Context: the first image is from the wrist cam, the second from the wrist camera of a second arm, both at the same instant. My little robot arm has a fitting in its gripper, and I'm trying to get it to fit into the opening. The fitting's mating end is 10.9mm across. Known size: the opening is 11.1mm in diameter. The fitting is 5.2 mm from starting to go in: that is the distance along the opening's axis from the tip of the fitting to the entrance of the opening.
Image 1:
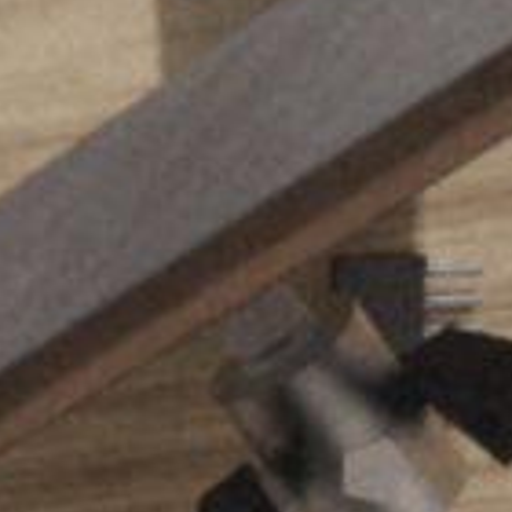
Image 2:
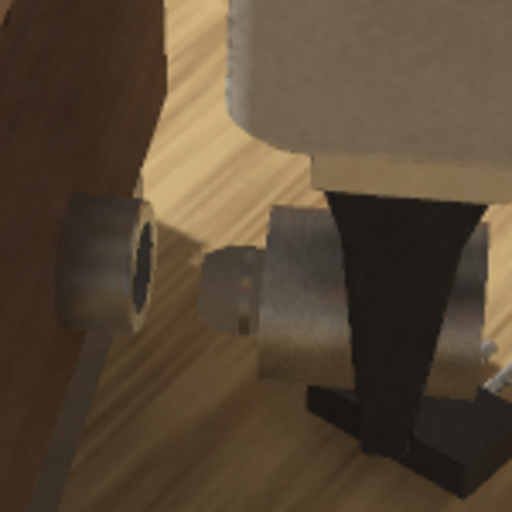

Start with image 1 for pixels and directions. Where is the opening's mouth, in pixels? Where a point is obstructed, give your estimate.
(170, 317)
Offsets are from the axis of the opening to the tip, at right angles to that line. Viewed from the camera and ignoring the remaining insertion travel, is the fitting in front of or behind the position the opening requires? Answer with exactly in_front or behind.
behind
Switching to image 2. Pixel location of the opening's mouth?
(143, 267)
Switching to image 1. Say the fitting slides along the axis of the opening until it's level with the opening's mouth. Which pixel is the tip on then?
(222, 264)
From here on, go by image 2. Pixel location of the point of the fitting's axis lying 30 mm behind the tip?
(449, 308)
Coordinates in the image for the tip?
(201, 286)
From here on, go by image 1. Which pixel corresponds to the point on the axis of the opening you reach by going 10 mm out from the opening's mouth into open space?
(215, 387)
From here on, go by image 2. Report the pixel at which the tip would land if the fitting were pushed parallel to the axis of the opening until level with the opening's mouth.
(160, 282)
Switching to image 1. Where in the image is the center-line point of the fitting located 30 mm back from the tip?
(373, 472)
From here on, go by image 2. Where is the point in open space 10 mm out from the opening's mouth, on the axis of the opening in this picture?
(226, 276)
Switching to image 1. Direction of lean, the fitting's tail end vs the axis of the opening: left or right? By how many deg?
right, 4 degrees
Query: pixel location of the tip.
(244, 299)
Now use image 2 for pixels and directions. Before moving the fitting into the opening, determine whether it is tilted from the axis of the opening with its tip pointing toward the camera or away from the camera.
toward
